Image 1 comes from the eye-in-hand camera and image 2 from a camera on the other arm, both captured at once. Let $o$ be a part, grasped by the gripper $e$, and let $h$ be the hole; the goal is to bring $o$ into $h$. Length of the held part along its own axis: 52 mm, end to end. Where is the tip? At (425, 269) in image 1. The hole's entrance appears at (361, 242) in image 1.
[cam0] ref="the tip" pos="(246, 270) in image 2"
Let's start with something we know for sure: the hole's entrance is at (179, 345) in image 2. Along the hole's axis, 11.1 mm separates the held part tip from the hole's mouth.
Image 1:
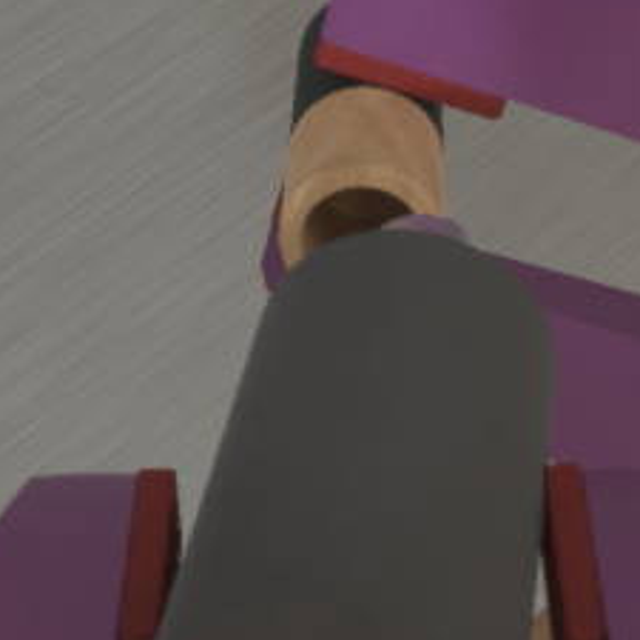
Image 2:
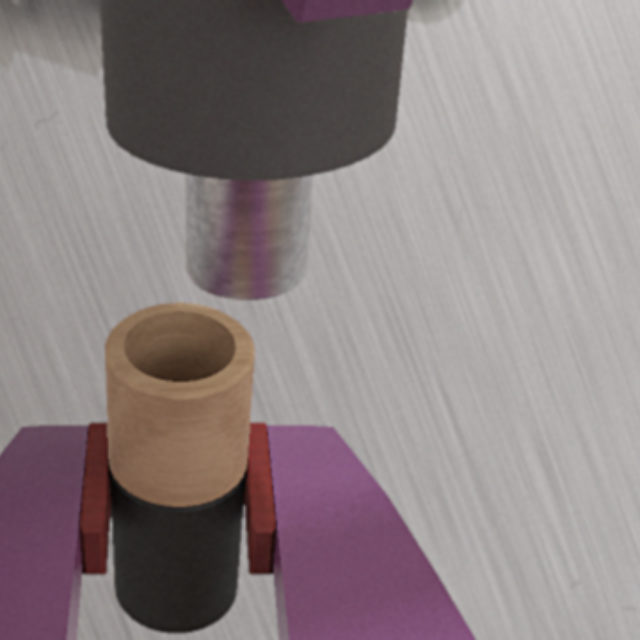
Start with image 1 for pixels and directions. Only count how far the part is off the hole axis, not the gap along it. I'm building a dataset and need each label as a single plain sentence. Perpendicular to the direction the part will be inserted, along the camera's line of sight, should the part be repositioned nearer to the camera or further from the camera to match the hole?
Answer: It should be repositioned further from the camera.
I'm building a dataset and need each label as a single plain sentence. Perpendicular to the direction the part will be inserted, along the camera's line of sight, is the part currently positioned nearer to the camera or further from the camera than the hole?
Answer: It is positioned nearer to the camera.
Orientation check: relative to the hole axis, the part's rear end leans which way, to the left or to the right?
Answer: left
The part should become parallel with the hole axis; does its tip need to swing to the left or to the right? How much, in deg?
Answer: 6° left
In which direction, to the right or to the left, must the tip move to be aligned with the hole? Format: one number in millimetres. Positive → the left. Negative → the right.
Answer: 5.1
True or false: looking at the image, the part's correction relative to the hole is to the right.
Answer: False
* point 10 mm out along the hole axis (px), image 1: (359, 307)
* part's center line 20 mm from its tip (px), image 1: (394, 419)
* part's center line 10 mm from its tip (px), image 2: (249, 155)
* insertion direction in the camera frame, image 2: [-0.01, 0.70, 0.71]
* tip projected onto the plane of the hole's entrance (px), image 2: (239, 374)
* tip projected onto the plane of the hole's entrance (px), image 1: (425, 197)
